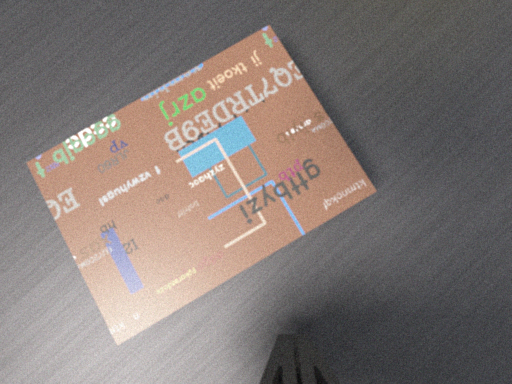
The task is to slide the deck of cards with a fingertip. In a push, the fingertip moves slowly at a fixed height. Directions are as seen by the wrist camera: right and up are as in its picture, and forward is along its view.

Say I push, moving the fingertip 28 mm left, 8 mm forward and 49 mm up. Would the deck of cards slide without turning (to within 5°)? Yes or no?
Yes

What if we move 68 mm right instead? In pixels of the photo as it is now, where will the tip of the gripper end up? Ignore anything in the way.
(493, 345)
